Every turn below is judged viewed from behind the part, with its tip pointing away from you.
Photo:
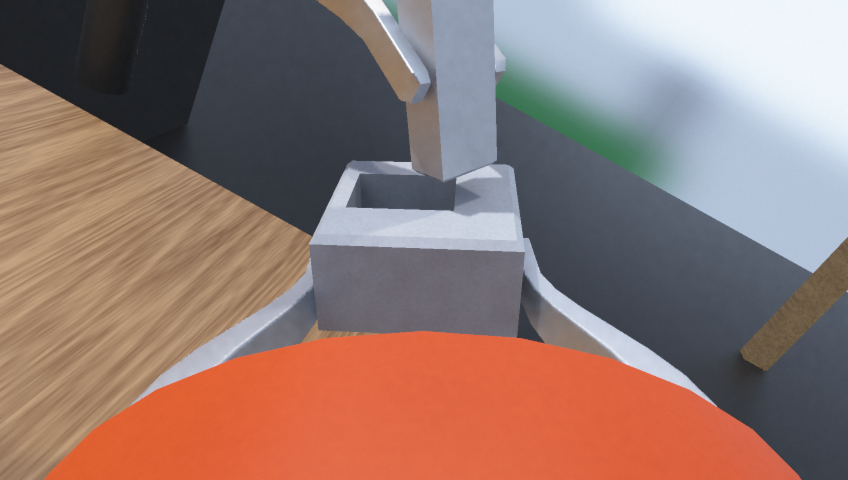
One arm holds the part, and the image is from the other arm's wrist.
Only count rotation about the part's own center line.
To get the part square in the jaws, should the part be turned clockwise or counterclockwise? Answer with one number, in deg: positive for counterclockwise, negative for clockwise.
-3
